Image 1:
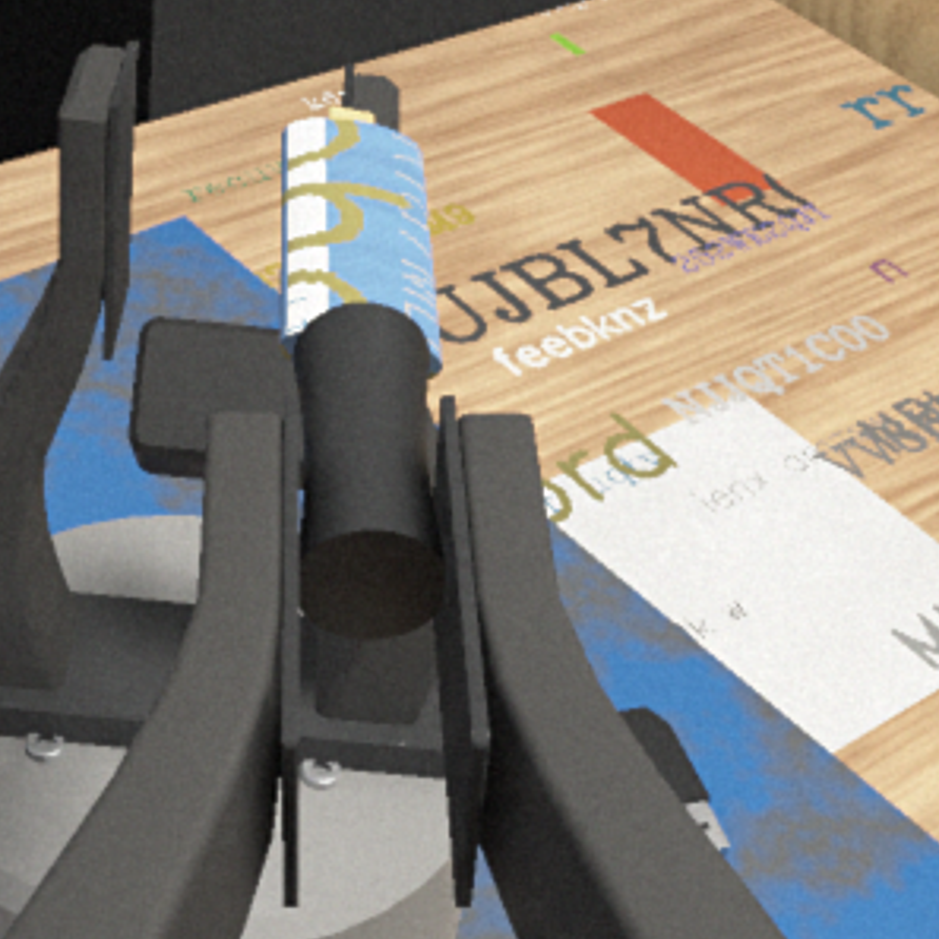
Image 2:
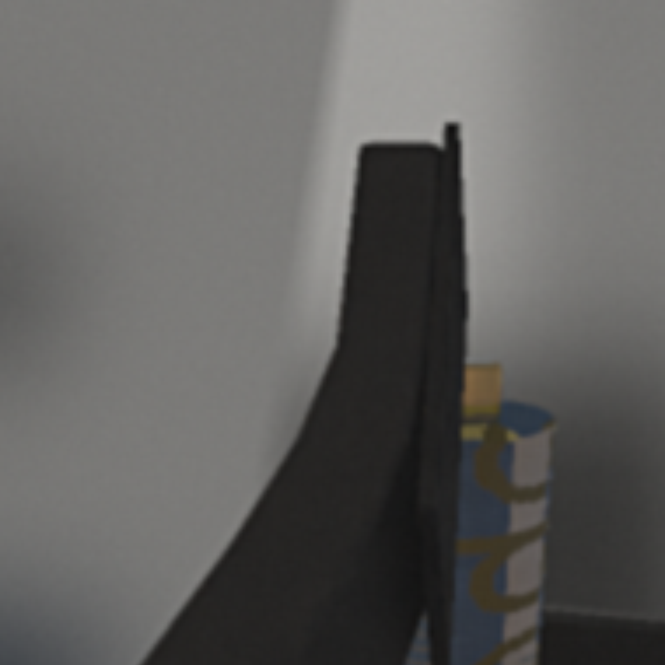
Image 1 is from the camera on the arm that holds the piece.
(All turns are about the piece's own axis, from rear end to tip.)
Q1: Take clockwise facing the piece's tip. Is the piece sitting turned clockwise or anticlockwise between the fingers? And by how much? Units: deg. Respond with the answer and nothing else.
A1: 11° anticlockwise
